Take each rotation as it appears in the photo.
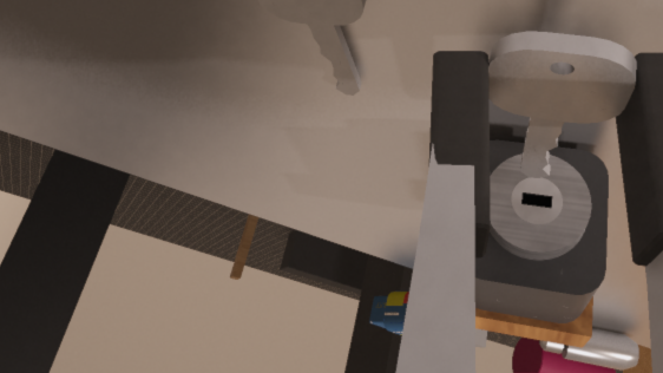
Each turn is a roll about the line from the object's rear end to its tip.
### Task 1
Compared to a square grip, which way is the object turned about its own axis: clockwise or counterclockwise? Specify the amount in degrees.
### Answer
8.2 deg clockwise
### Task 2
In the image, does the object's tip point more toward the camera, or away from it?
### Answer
away
